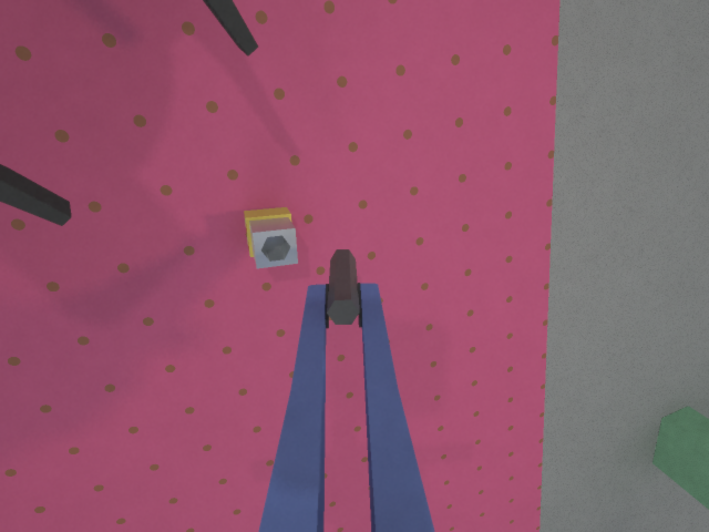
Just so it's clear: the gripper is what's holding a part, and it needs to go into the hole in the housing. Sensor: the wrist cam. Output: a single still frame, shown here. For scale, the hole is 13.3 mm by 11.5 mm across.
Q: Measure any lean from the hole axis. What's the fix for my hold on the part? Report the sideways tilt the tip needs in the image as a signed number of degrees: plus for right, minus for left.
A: -16.2°
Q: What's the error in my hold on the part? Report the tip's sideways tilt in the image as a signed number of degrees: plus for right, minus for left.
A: 16.2°
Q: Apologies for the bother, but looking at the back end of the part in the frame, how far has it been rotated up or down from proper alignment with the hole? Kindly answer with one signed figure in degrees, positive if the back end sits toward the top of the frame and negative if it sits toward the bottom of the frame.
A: -2.3°
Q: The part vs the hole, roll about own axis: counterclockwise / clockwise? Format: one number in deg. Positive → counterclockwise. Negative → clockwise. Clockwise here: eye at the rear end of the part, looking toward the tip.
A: 0.2
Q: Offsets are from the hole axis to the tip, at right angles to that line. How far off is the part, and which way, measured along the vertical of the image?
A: 5 mm toward the bottom
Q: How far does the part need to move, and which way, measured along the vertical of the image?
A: 5 mm toward the top
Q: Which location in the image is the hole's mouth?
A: (276, 248)
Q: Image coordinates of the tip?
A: (343, 259)
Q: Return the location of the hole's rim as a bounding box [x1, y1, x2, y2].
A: [261, 235, 290, 261]
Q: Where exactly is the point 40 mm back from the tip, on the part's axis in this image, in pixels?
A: (343, 303)
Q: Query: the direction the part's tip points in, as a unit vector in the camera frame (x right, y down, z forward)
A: [-0.03, -0.41, 0.91]
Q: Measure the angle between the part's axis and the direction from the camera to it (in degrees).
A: 23.5°
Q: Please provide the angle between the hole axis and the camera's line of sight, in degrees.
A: 20.1°
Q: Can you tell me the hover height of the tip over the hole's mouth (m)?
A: 0.010 m
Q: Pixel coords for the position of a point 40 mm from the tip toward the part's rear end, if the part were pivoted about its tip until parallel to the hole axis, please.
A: (373, 297)
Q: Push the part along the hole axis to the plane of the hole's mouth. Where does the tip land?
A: (337, 252)
